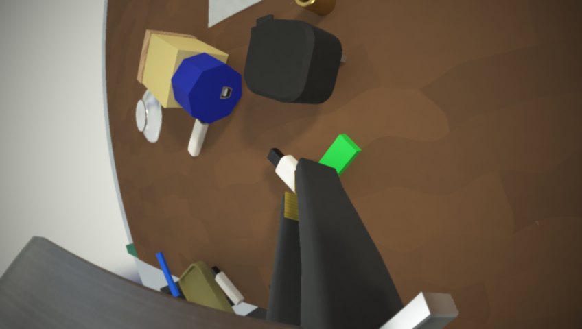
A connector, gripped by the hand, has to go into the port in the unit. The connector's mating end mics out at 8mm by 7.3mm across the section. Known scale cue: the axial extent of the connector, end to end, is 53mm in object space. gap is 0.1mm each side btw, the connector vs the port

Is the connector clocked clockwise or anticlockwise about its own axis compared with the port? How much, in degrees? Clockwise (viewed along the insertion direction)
Hard to tell from this view: probably between 6° clockwise and 26° anticlockwise. I'd look again from closer, or from another side.

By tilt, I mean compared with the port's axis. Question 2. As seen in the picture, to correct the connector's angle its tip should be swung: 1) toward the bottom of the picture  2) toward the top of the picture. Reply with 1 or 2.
1

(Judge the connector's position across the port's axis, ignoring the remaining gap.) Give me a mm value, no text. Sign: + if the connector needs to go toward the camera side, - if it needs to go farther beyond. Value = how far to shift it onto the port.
8

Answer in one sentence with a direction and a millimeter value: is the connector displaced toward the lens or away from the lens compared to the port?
It is displaced 8 mm away from the lens.

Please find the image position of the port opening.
[226, 92]

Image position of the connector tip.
[272, 152]

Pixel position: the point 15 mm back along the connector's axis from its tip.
[286, 166]

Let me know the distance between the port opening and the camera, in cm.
21.6 cm

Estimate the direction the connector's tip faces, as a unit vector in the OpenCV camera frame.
[-0.61, -0.62, 0.49]

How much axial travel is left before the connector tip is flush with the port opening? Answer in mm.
65 mm

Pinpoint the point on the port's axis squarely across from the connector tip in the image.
[280, 131]

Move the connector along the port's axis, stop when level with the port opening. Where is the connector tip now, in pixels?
[221, 111]

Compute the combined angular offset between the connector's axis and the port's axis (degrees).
6
